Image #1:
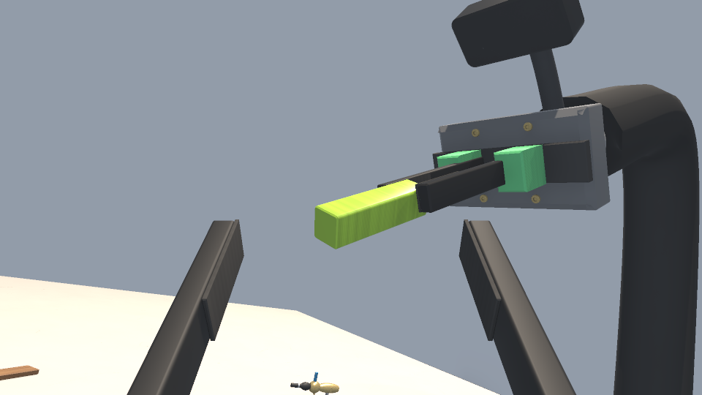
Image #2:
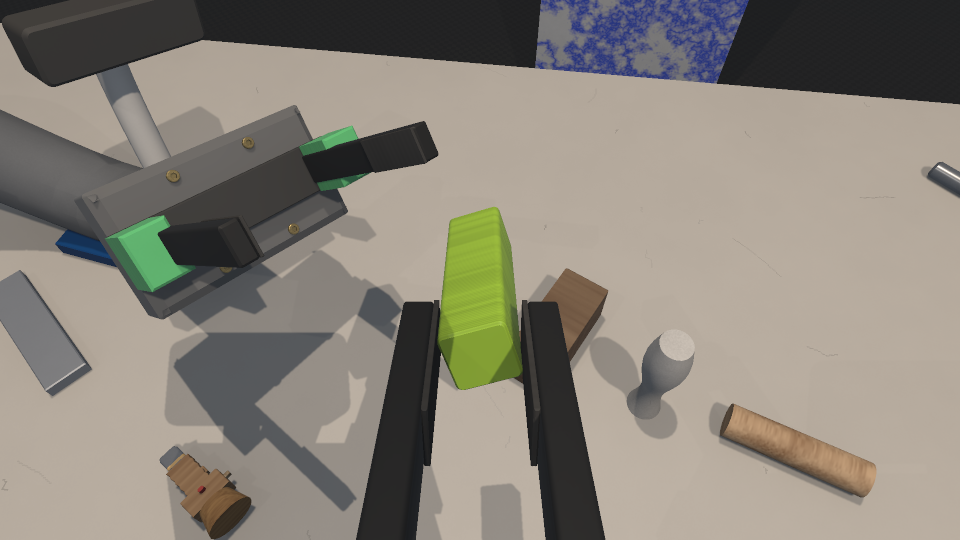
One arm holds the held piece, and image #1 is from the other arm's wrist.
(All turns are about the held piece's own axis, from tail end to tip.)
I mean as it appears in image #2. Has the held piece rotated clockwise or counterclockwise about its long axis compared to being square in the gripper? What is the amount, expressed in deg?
18° counterclockwise
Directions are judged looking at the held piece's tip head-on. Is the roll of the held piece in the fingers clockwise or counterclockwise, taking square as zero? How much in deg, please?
18° clockwise
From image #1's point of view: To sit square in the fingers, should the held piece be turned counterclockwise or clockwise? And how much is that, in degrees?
18° counterclockwise
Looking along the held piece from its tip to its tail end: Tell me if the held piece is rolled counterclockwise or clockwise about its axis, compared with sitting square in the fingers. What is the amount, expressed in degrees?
18° clockwise
